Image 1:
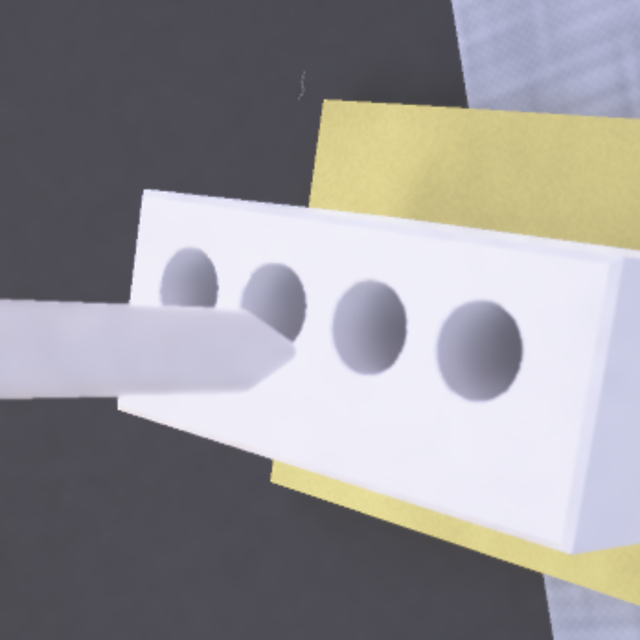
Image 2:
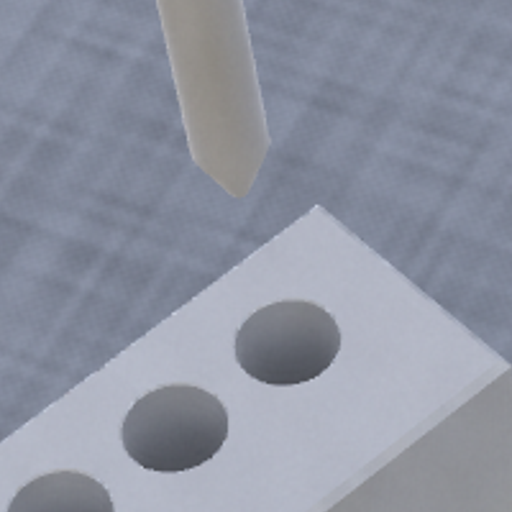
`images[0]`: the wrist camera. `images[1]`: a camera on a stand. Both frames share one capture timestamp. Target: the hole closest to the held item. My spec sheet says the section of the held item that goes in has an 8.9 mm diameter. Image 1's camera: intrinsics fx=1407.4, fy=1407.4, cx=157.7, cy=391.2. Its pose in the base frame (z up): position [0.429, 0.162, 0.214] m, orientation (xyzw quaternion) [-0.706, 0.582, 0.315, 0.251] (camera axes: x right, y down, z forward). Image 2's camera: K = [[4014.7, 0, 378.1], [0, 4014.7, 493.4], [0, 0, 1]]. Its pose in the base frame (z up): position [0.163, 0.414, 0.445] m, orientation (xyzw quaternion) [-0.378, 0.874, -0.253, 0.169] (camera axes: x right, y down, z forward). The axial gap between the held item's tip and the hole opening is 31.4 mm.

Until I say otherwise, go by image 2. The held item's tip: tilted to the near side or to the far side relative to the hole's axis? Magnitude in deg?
0°
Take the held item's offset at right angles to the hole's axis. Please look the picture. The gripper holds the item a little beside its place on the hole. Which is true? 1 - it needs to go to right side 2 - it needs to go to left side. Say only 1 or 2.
1
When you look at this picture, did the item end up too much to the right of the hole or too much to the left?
left
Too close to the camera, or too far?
Too close.
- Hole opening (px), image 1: x=477, y=350
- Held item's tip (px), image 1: x=288, y=351
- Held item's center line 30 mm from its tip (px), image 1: x=75, y=349
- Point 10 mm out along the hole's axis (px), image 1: x=427, y=350
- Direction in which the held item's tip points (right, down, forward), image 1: [0.74, -0.01, 0.68]
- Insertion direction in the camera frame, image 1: [0.74, -0.01, 0.68]
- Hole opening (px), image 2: x=287, y=341
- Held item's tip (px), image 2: x=239, y=190
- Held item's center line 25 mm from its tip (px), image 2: x=208, y=42
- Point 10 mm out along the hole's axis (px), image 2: x=276, y=289
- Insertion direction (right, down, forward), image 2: [0.10, 0.57, 0.81]
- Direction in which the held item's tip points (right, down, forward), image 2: [0.10, 0.57, 0.81]
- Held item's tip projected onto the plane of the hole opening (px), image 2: x=274, y=357
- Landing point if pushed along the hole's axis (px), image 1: x=458, y=353
